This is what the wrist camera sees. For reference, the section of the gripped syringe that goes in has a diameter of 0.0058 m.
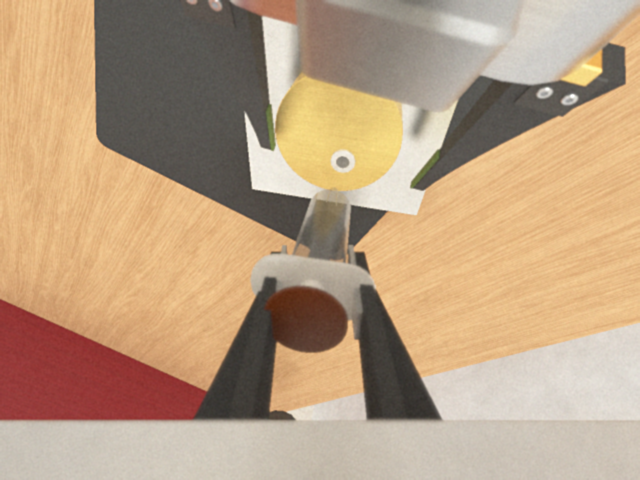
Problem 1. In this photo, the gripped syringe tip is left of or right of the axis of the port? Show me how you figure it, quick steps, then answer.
Tip at [333, 191], port at [342, 162]
Gap along the axis ≈ 24.2 mm
Pushed straight in, it lands at [339, 168]
Its miss has a component of 1.7 px left
Scale that way ≈ 1.63 px/mm
Offset = 1.7 / 1.63 = 1.0 mm
Answer: left

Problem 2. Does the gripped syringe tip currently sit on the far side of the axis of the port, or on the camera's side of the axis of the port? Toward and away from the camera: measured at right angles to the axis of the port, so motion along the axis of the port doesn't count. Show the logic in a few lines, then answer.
Tip at [333, 191], port at [342, 162]
Gap along the axis ≈ 24.2 mm
Pushed straight in, it lands at [339, 168]
Its miss has a component of 6.7 px away from the camera
Scale that way ≈ 1.43 px/mm
Offset = 6.7 / 1.43 = 4.7 mm
Answer: far side

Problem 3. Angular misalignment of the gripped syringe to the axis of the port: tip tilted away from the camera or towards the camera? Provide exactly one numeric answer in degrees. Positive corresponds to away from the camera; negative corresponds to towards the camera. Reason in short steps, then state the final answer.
If it were straight, the gripped syringe would be seen about 36° from end-on
It's seen about 22° from end-on
Its tail end leans 36 - 22 = 14° towards the camera, so its tip points away from the camera
Answer: 14

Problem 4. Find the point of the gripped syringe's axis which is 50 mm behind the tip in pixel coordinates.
[324, 233]

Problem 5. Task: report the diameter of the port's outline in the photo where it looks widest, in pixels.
14 px

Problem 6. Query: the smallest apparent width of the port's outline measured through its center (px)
12 px

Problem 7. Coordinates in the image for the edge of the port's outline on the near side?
[344, 156]

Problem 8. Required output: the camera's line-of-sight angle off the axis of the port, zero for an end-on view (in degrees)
31°

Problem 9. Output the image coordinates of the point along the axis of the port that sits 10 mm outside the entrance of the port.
[340, 171]
